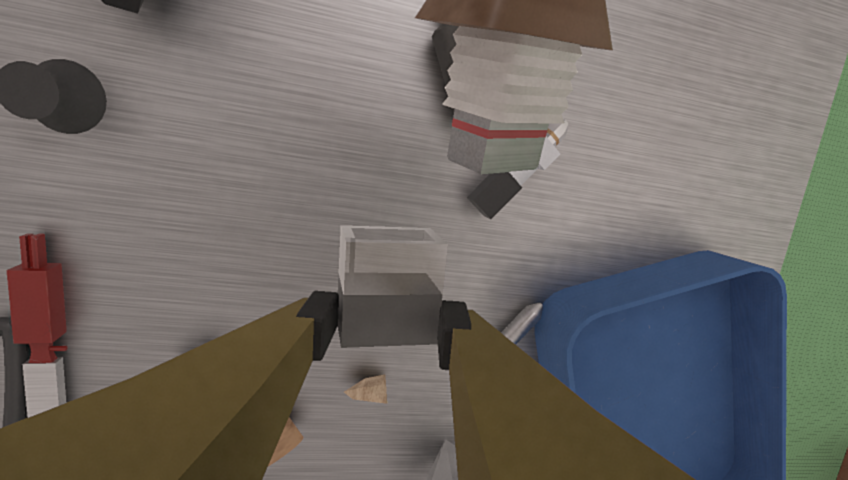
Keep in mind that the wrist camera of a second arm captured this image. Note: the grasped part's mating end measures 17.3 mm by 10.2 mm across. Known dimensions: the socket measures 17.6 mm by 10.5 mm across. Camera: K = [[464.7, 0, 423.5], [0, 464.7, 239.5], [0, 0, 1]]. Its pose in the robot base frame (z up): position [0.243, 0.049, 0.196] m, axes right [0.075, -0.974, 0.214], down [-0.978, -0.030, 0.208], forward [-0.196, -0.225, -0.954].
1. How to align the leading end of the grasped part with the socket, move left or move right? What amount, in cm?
left, 2.04 cm
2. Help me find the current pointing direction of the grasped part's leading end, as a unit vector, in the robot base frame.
[-0.97, 0.02, -0.22]
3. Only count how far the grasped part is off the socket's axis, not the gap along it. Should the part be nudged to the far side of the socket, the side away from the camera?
Yes
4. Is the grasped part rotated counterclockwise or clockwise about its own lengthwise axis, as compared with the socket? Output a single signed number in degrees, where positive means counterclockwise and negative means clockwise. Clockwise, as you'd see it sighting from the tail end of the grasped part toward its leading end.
25
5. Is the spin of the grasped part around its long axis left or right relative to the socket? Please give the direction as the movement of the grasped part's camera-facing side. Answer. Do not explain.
right
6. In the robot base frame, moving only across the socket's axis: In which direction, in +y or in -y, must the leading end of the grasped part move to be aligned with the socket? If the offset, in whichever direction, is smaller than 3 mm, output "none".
+y
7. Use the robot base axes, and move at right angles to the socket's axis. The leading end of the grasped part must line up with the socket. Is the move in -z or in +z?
-z
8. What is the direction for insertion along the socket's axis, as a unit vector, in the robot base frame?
[-1.00, 0.00, -0.05]
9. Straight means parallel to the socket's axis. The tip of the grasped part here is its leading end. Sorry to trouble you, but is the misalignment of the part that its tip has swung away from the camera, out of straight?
Yes
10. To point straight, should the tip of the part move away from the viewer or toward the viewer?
toward
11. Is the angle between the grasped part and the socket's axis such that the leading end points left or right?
left
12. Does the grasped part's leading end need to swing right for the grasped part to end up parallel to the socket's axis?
yes
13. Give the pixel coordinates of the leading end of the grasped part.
(492, 165)
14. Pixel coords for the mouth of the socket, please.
(392, 234)
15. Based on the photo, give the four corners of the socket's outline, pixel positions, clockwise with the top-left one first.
(351, 227), (424, 230), (435, 241), (355, 239)
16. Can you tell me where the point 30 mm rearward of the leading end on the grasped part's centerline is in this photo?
(525, 7)
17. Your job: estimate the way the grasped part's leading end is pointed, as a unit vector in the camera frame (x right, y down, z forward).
[-0.14, 0.91, 0.40]
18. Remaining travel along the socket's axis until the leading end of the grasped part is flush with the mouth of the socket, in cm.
1.78 cm
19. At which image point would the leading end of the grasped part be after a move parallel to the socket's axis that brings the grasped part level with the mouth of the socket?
(482, 246)
